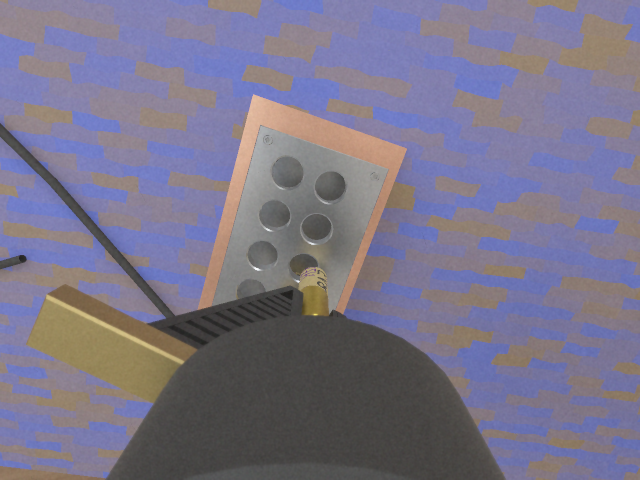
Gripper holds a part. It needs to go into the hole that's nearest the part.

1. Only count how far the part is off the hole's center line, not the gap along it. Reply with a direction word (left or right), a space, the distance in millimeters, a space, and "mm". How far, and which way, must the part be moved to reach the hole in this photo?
left 6 mm
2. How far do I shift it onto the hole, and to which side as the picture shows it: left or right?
6 mm to the left
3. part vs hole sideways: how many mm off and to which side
6 mm, right
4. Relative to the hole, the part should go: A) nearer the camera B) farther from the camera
A
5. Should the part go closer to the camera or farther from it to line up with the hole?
Closer
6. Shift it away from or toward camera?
Toward
